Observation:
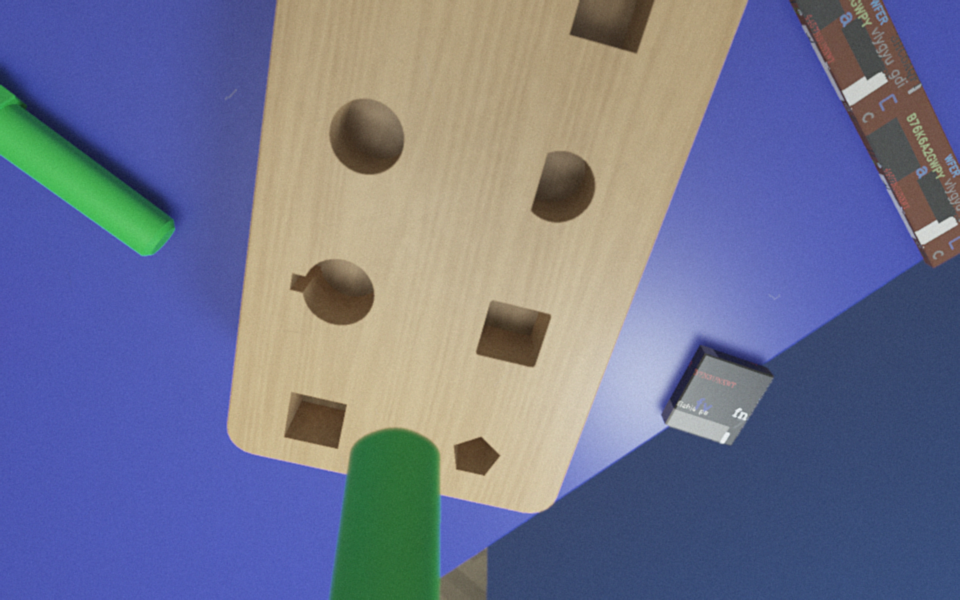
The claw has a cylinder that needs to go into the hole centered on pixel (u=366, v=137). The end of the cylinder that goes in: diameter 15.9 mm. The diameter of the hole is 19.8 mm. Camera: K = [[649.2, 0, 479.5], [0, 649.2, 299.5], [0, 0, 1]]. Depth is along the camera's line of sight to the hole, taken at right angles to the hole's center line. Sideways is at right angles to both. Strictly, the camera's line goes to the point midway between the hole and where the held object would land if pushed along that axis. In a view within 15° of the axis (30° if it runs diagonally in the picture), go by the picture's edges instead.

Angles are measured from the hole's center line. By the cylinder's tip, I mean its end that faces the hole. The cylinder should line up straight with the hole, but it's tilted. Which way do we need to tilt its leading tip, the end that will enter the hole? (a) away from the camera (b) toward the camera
a
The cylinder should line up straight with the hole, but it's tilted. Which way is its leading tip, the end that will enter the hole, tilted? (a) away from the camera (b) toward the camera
b
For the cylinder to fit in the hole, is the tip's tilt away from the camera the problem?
No
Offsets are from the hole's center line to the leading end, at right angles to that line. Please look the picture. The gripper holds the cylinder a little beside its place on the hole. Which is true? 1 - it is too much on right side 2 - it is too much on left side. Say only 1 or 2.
1
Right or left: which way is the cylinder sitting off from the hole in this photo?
right
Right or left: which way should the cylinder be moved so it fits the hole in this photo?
left
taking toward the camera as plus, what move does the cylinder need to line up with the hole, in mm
+29.6 mm
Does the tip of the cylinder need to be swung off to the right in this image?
Yes.
